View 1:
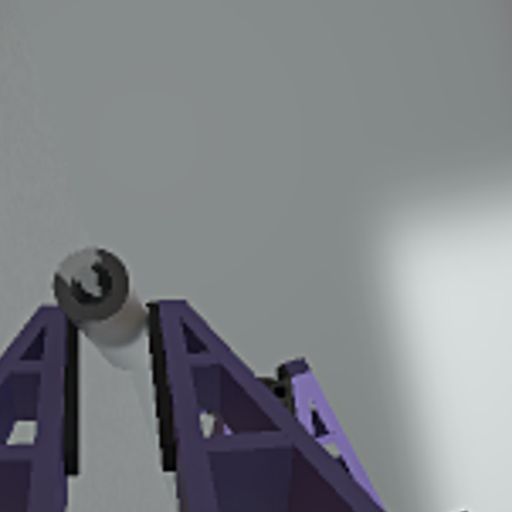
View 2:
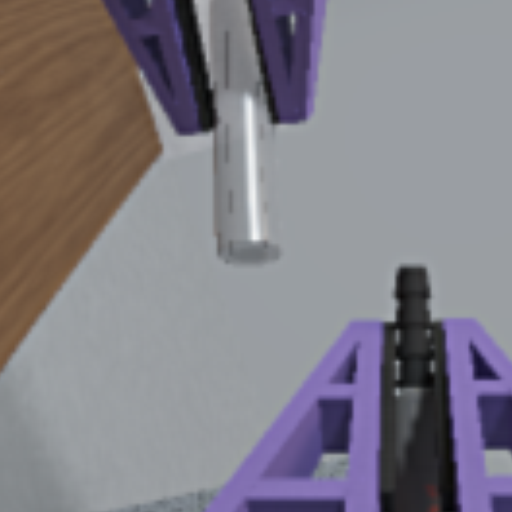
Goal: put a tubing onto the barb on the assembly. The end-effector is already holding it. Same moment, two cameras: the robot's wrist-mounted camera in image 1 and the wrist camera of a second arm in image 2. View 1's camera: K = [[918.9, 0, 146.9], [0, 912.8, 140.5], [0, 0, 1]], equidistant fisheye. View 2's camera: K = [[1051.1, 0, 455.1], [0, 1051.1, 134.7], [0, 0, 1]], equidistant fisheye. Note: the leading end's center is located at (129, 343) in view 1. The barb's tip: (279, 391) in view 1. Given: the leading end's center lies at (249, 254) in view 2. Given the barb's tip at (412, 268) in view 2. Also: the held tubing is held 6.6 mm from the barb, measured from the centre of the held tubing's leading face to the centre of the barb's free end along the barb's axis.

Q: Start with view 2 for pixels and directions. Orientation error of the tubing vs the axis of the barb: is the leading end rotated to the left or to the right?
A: Right
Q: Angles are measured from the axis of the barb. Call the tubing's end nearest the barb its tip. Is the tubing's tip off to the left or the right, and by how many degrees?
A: The right, 4.8°
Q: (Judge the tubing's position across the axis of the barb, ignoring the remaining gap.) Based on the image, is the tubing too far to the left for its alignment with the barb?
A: Yes
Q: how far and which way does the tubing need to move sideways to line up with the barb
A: 22.0 mm right
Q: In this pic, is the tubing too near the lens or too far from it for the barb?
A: Too far
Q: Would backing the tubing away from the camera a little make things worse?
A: Yes
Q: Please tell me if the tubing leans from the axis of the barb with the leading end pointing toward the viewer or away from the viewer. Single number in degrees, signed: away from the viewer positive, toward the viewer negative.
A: -6.4
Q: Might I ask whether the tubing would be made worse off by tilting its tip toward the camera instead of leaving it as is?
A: Yes
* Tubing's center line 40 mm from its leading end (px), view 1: (96, 293)
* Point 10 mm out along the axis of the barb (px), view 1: (290, 389)
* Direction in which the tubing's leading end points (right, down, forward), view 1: [0.09, 0.37, 0.92]
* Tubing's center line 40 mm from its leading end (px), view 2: (240, 25)
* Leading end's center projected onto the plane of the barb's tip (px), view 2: (248, 299)
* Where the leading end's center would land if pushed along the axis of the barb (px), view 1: (129, 346)
